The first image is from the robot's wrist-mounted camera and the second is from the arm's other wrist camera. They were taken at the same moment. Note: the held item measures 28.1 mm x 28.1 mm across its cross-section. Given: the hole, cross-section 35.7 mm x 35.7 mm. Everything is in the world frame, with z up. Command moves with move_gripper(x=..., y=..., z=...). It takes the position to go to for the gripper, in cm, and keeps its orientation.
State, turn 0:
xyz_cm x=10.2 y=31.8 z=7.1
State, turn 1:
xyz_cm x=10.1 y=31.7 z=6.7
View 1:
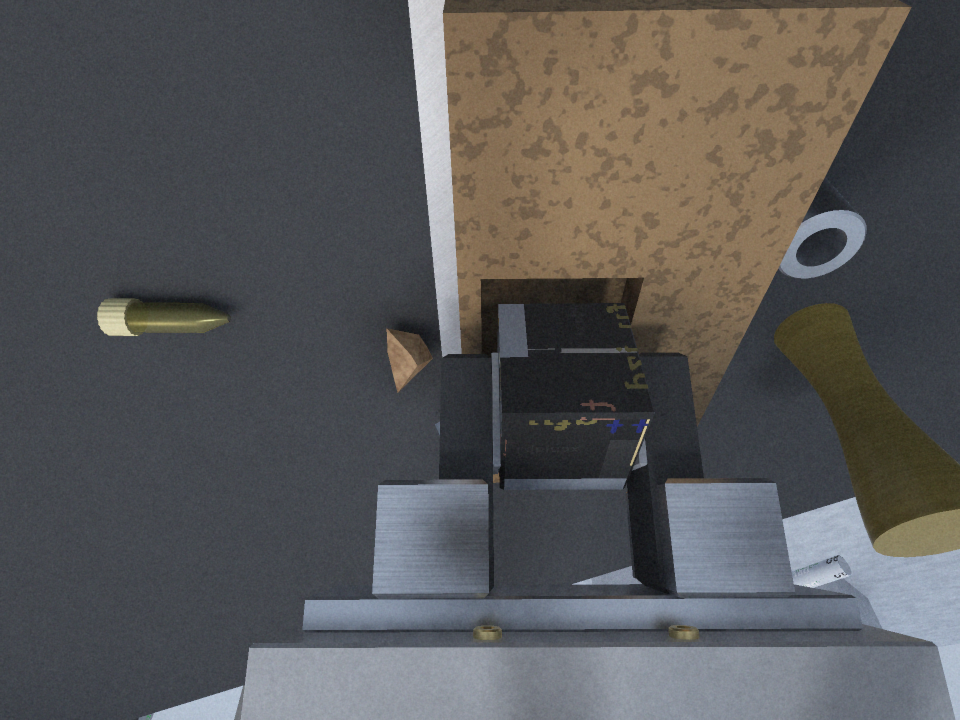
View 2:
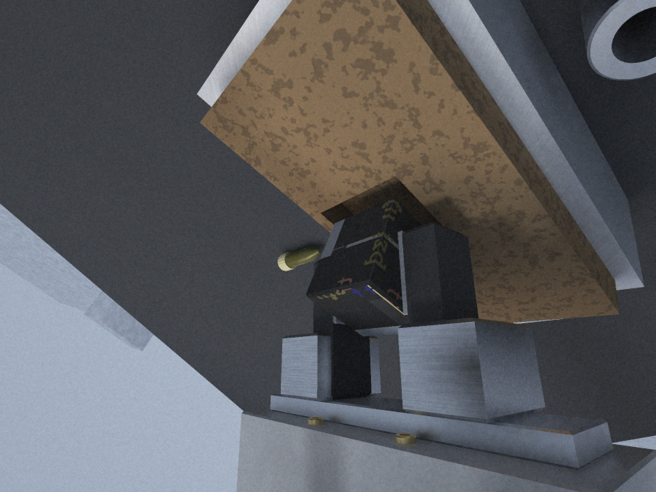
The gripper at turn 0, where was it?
x=10.2 y=31.8 z=7.1
